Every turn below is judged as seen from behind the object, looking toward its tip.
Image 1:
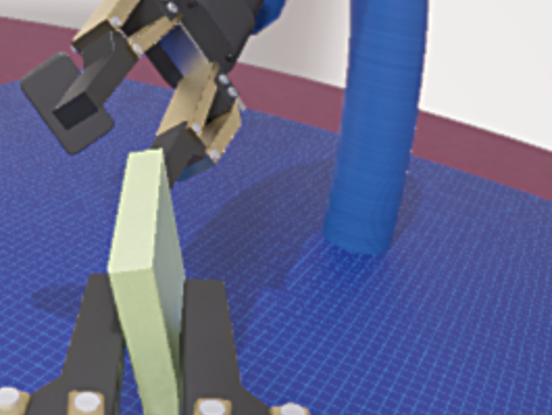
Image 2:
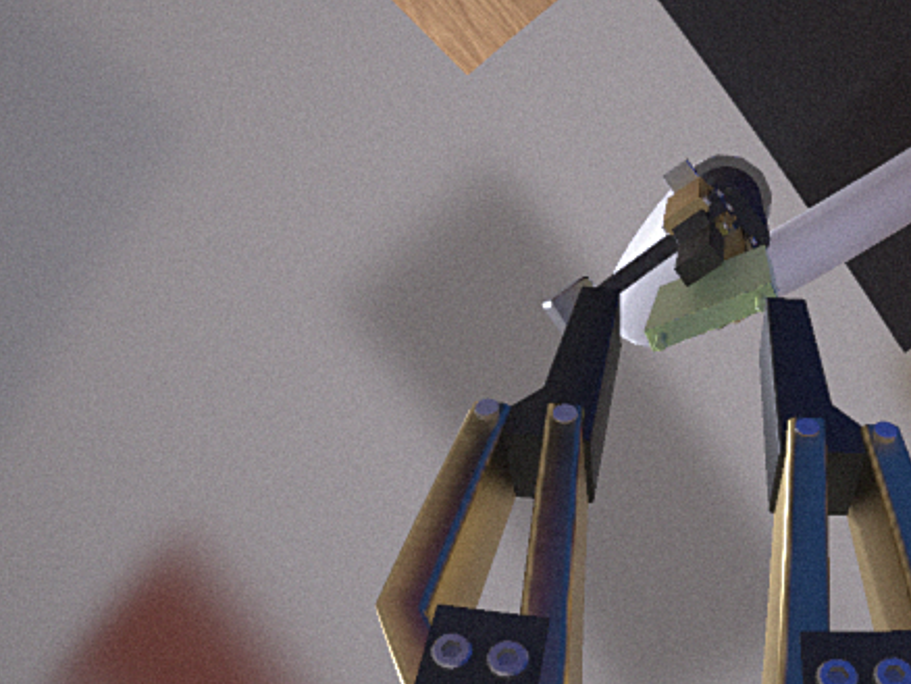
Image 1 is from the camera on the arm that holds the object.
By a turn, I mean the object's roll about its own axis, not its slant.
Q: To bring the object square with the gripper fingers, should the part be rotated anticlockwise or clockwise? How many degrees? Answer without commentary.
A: Clockwise, 13°
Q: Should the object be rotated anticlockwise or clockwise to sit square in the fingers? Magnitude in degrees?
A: Clockwise, 13°
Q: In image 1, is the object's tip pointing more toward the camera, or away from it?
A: Away
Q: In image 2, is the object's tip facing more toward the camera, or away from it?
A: Toward
